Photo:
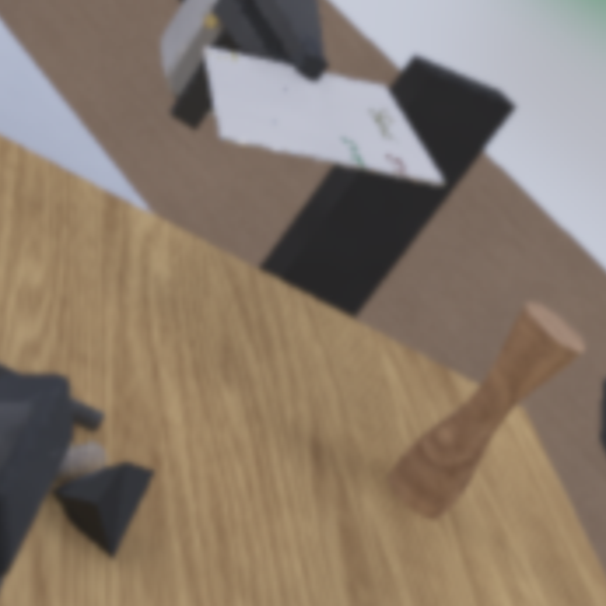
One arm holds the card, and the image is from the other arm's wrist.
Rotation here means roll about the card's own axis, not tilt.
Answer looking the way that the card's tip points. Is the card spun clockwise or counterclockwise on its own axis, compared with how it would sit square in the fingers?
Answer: Clockwise
